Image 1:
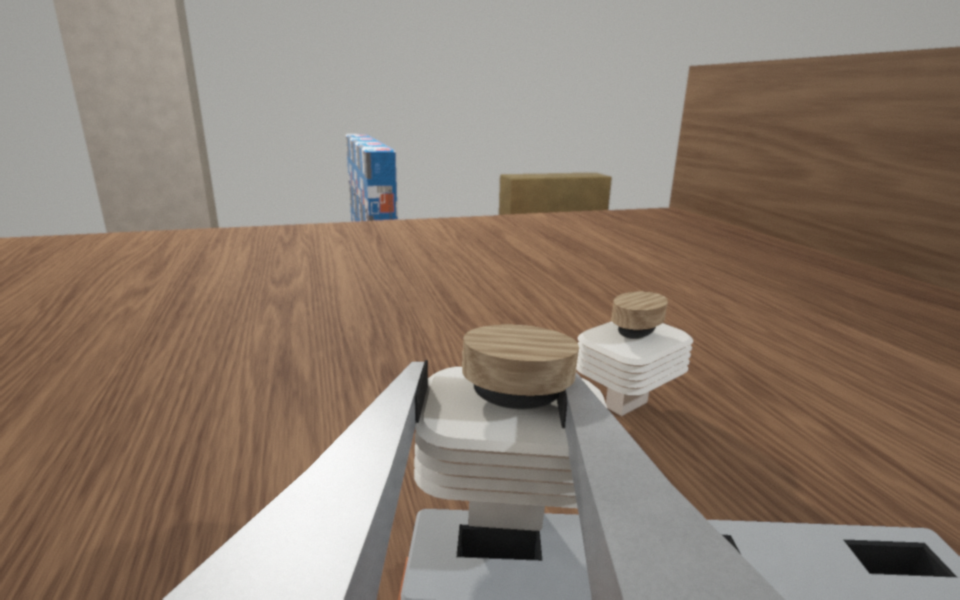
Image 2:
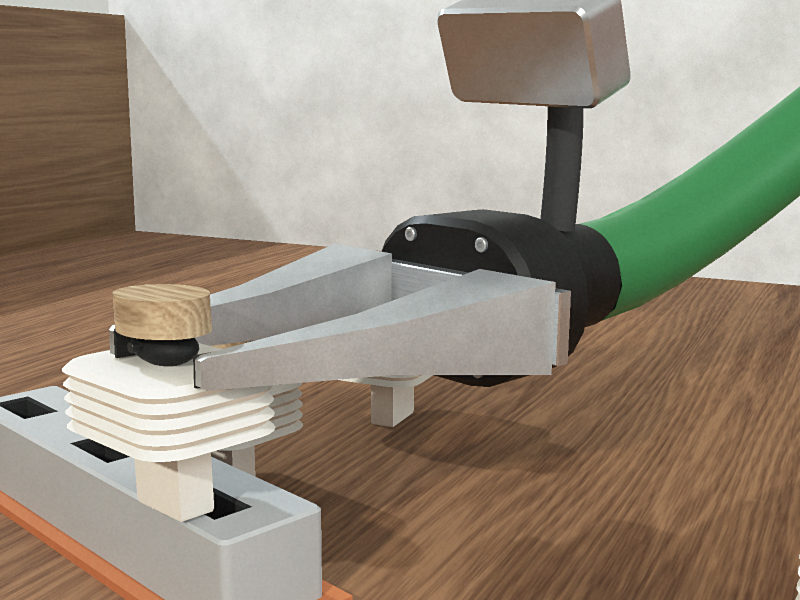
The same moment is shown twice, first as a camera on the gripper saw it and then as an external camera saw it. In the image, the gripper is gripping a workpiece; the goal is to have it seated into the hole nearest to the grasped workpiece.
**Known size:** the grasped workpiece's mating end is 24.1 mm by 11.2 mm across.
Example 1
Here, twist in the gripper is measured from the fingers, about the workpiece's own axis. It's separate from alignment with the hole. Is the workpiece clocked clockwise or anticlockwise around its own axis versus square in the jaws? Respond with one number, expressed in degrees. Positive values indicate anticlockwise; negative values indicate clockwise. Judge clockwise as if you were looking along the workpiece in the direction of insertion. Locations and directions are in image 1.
0

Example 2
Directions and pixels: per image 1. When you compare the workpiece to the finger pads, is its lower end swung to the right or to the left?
Left

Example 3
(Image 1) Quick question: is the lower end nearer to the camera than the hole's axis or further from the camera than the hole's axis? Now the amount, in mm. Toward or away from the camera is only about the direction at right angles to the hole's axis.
10.5 mm further

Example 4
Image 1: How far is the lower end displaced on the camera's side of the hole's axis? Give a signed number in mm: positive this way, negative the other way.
-10.5

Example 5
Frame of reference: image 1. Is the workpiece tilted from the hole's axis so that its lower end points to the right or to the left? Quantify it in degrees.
2 degrees left

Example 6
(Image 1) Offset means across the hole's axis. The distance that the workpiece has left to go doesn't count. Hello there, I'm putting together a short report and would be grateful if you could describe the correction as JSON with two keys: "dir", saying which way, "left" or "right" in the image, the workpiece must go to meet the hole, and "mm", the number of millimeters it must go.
{"dir": "left", "mm": 1.3}

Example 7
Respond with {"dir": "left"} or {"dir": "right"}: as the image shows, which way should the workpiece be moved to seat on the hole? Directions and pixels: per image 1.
{"dir": "left"}

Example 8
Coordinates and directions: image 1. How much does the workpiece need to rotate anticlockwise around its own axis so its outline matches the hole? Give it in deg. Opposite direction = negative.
0
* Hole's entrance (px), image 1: (499, 541)
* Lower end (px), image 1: (504, 516)
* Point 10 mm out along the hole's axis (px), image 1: (500, 516)
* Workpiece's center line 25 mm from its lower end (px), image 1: (510, 454)
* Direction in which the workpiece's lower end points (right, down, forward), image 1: [-0.06, 0.93, 0.35]
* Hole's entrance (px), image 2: (208, 500)
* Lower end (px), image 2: (175, 506)
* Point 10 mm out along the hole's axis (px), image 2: (207, 469)
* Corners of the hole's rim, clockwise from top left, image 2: (170, 494), (201, 484), (247, 506), (215, 517)
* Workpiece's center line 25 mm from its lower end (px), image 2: (169, 425)
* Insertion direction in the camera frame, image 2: [0.00, 0.98, 0.21]
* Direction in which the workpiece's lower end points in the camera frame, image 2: [0.02, 0.98, 0.18]
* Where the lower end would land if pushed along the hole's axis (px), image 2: (175, 508)
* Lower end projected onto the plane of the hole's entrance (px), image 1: (504, 517)

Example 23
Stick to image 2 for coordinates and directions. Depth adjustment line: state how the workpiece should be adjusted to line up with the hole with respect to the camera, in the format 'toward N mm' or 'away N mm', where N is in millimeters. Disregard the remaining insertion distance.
away 4.1 mm

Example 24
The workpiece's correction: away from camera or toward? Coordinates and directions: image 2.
Away from the camera.
